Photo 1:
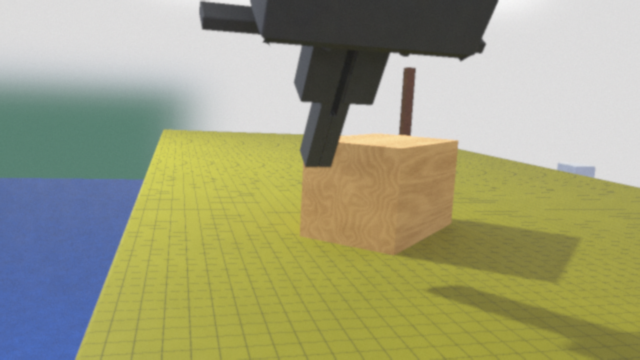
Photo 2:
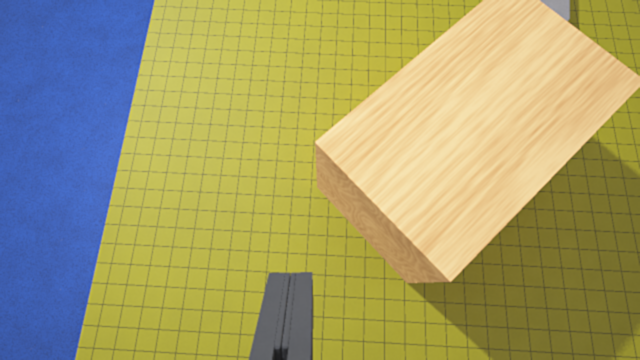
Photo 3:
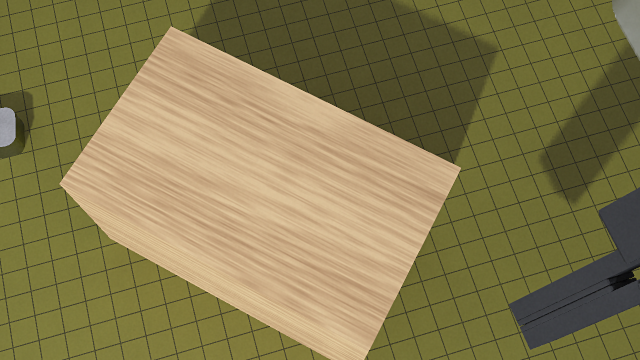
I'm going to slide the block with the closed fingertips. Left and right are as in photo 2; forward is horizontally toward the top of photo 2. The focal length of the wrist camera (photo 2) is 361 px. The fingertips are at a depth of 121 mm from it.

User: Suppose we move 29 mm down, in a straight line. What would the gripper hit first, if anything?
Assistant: Nothing

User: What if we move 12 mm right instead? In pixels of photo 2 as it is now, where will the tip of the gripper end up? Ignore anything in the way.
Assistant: (327, 288)

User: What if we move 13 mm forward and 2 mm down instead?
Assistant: (292, 249)

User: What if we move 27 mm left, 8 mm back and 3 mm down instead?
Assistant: (211, 313)

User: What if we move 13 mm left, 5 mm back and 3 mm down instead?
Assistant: (253, 304)

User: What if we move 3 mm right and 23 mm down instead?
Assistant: (305, 289)
